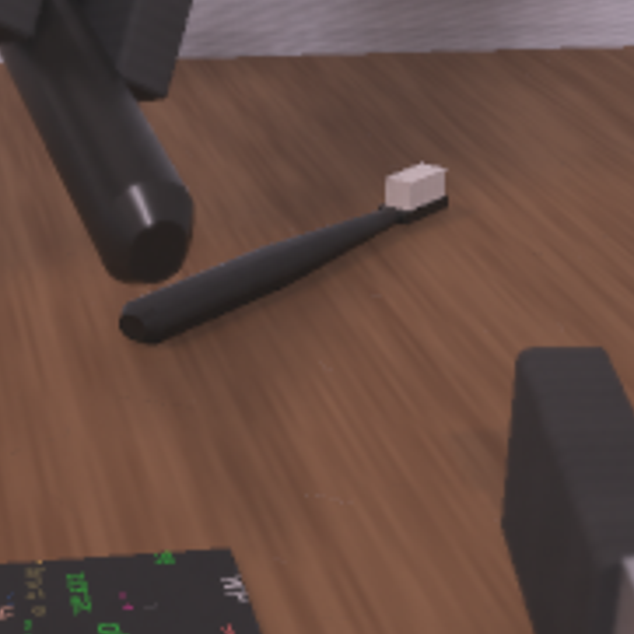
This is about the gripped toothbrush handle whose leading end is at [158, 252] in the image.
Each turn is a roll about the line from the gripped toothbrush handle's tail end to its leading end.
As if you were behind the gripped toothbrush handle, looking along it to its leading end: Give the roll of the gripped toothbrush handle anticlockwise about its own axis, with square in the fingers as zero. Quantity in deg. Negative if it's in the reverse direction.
-29
